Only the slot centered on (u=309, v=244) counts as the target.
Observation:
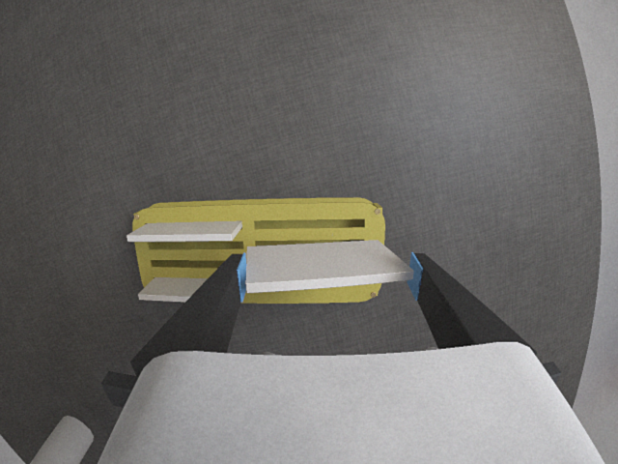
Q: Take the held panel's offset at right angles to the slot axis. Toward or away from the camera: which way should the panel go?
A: Away from the camera
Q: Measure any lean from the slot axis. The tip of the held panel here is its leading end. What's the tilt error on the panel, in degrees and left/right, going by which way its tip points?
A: 10° left
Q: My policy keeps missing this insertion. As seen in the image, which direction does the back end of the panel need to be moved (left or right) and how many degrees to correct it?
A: Left, 10 degrees
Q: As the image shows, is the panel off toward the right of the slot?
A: Yes
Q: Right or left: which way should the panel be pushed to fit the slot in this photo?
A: It should be pushed to the left.
